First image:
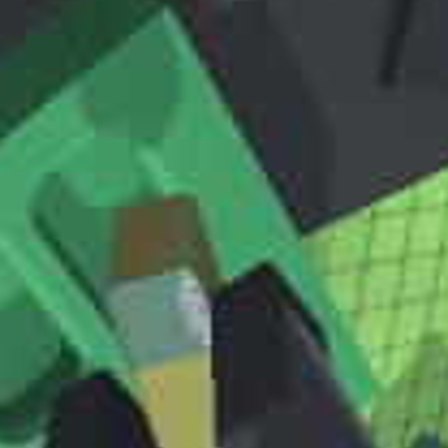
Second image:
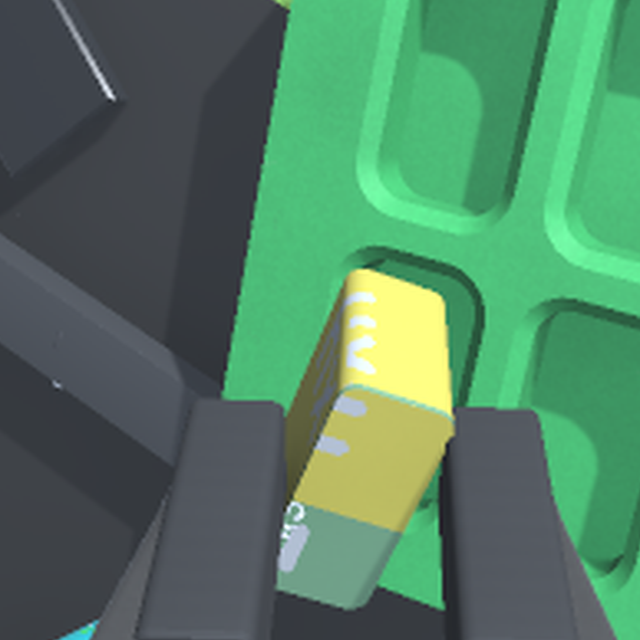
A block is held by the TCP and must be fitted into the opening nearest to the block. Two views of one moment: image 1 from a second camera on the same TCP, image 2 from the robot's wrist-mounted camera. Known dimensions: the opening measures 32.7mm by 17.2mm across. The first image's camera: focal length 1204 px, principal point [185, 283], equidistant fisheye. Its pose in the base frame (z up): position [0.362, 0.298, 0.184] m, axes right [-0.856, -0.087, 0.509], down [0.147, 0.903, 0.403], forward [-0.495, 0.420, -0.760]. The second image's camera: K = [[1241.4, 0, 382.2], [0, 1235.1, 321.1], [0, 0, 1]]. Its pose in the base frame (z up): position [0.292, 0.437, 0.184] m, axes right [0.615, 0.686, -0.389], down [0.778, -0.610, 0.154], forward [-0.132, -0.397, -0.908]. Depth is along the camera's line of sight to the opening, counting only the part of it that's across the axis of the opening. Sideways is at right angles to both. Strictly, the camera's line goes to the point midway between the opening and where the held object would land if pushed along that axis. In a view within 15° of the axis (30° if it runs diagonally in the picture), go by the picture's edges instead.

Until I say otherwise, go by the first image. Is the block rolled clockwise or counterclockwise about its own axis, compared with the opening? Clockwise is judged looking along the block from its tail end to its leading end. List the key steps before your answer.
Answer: Across its leading end, its midline runs from [140, 296] to [220, 274]
Matched to the opening, that would run from [144, 304] to [216, 266]
So it's rolled about 13° clockwise
So: Clockwise

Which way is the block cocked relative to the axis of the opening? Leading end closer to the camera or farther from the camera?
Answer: Farther

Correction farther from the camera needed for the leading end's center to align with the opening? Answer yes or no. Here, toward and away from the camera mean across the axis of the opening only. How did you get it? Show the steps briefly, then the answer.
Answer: The first image: leading end at [180, 285], opening at [128, 235]
The second image: leading end at [358, 374], opening at [388, 391]
Let g be the gap along the axis, d the offset away from the first image's camera, and s the offset downward in the first image
s ≈ 1.0 mm
In the first image it looks 10.4 mm out along the axis: 0.6 g + 0.8 d = 10.4
In the second image it looks 2.1 mm out along the axis: 0.44 g - 0.44 d - 0.78 s = 2.1
Solving: g = 11.2 mm, d = 4.6 mm
So: No

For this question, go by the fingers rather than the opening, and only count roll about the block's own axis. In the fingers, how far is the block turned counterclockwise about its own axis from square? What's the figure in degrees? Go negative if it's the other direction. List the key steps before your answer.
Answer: Across its leading end, its midline runs from [140, 296] to [220, 274]
Square in the fingers, that would run from [146, 307] to [214, 262]
So it's rolled about 19° clockwise
So: -19

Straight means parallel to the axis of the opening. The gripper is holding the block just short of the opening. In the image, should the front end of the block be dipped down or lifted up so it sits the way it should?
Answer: down
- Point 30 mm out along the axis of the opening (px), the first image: [236, 321]
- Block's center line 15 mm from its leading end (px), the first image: [179, 335]
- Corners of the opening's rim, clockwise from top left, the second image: [352, 252], [477, 288], [423, 528], [306, 486]
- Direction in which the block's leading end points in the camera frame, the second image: [0.01, -0.51, 0.86]
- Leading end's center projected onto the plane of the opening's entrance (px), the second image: [394, 357]
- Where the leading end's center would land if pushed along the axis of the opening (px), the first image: [143, 255]
